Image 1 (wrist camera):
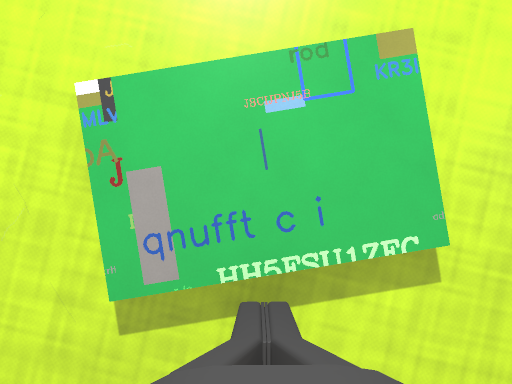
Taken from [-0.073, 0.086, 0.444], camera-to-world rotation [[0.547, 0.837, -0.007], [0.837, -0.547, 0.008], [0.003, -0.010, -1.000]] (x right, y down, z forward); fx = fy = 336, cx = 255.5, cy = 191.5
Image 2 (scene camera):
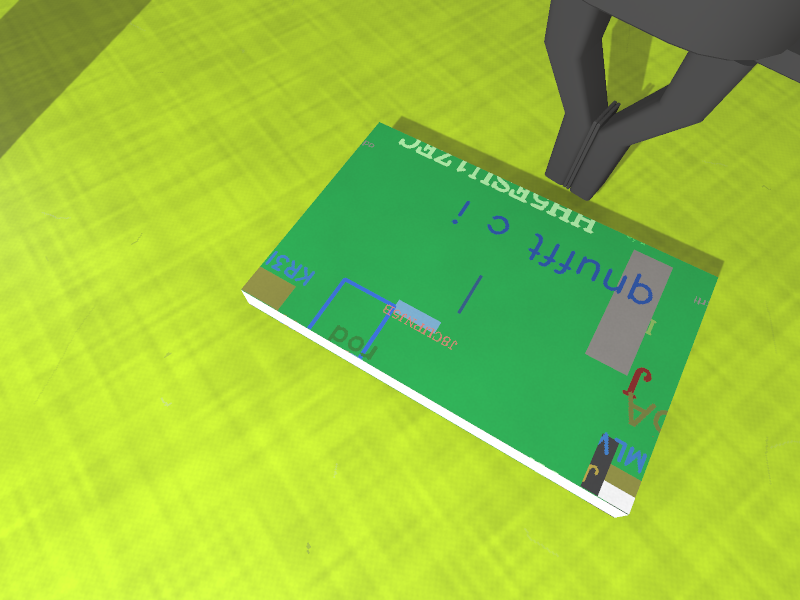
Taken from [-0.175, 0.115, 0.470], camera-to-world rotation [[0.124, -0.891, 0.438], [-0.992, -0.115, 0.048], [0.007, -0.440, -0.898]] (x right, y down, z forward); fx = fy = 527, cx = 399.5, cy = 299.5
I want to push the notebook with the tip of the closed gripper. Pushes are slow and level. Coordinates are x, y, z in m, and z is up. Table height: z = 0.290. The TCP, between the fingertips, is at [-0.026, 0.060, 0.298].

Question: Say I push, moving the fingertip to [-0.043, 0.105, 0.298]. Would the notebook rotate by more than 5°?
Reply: Yes

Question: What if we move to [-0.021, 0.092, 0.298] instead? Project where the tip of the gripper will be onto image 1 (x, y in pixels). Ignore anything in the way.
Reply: [331, 289]

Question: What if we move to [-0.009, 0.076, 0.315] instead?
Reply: [324, 351]
